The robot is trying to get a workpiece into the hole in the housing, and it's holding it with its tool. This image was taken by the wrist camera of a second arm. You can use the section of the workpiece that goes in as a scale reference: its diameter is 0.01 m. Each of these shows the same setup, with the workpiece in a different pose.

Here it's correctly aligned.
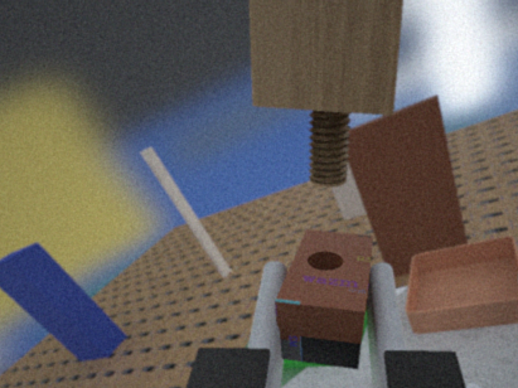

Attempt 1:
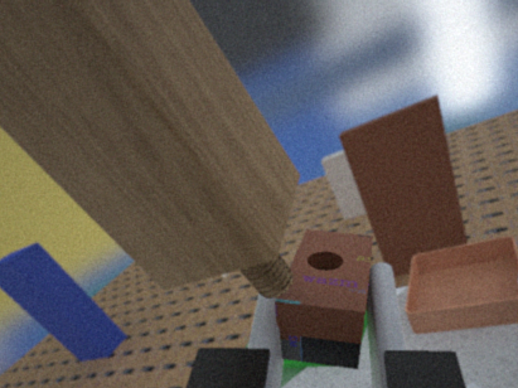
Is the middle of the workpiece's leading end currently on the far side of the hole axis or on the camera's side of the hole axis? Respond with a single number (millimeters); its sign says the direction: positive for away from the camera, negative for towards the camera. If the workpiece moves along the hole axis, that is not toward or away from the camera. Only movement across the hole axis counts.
-18
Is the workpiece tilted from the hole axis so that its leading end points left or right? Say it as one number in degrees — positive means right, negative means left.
26.6
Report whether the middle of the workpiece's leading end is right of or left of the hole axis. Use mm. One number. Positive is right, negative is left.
-13
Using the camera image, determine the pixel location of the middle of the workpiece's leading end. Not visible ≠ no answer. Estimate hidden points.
[277, 284]
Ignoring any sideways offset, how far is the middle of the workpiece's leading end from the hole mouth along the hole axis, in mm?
4 mm

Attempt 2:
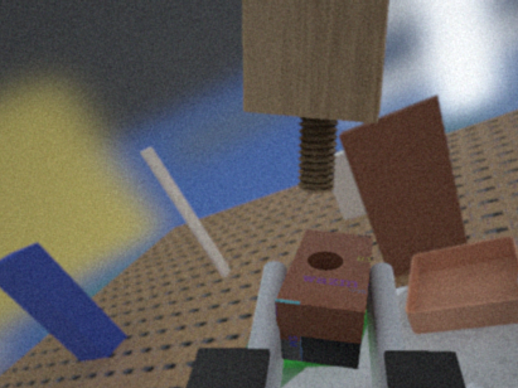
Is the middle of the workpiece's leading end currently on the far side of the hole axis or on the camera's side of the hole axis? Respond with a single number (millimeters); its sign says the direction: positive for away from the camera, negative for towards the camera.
2
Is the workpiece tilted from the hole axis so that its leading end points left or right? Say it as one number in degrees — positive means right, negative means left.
-1.6
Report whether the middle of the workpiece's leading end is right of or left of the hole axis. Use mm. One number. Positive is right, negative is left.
-3
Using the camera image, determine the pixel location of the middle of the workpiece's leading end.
[316, 187]
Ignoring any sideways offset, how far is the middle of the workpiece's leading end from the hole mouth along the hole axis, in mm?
21 mm

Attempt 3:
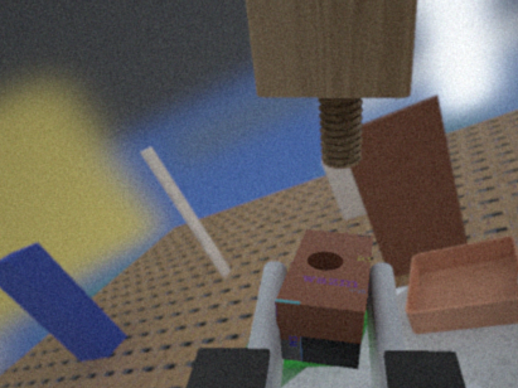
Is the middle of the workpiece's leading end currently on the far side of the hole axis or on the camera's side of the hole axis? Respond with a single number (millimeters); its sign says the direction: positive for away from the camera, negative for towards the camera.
-2
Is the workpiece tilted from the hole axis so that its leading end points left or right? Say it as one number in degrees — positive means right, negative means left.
3.9
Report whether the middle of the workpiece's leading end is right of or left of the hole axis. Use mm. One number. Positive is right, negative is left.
3
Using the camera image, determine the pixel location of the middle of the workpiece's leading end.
[341, 159]
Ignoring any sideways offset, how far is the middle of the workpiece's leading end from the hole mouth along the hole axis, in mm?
30 mm

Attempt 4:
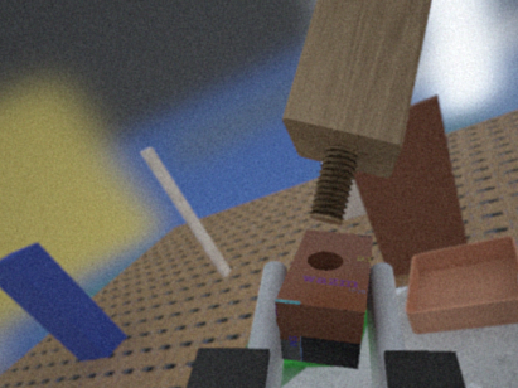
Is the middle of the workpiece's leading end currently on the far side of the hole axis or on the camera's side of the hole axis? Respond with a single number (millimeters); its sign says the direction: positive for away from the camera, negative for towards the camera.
-2
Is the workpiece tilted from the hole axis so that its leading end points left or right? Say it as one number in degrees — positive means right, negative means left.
-12.2
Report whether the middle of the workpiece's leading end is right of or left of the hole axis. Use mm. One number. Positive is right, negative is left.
0
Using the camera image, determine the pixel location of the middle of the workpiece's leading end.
[325, 220]
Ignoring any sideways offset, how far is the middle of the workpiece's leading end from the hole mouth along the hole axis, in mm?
14 mm

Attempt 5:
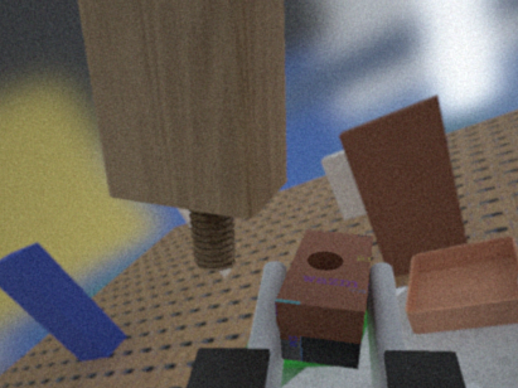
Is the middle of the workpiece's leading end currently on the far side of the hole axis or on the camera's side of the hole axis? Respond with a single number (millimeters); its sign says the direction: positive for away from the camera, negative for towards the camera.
-12
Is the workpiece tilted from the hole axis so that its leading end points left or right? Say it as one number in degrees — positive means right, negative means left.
-4.8
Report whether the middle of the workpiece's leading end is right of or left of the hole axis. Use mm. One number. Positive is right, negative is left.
-29
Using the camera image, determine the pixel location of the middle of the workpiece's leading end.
[215, 262]
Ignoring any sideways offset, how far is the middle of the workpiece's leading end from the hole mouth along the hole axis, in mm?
9 mm

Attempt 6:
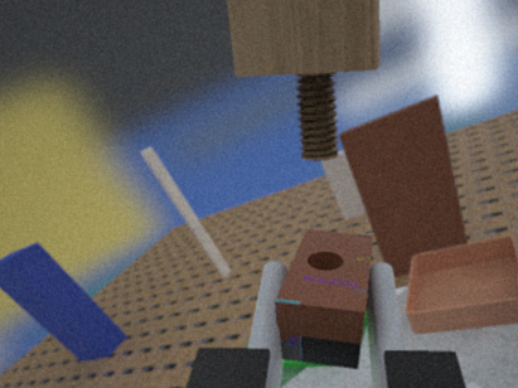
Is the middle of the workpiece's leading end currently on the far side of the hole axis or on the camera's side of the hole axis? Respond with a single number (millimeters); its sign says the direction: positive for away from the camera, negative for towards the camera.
3
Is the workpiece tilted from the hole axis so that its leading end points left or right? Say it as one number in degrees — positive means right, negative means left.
4.5
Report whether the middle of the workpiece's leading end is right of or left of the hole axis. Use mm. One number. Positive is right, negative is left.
-2
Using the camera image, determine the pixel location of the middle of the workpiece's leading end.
[319, 156]
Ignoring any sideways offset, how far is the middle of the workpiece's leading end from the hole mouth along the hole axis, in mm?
29 mm

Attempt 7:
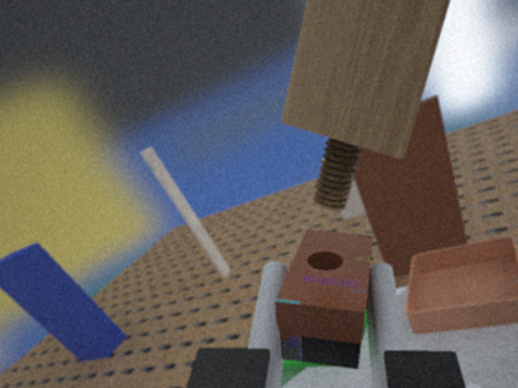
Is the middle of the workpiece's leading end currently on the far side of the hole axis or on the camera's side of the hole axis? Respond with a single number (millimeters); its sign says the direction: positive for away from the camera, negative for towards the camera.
3
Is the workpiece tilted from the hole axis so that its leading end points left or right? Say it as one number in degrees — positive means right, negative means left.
-12.5
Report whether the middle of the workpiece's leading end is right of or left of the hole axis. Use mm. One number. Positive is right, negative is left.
0
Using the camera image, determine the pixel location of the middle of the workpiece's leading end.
[328, 204]
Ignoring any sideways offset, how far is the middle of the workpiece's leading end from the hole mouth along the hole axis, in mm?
16 mm
